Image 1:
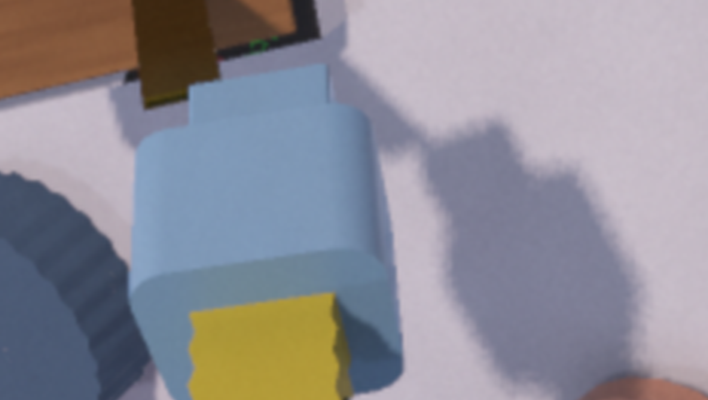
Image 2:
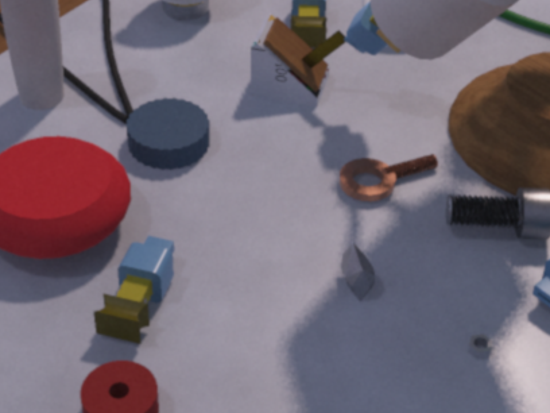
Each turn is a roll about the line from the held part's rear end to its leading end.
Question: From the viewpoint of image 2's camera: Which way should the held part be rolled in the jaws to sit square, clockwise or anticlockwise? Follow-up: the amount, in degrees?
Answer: clockwise, 10°
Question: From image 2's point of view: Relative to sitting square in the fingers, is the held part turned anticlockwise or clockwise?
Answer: anticlockwise
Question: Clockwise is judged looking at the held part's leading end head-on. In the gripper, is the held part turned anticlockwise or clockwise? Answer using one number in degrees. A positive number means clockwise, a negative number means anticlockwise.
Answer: 10
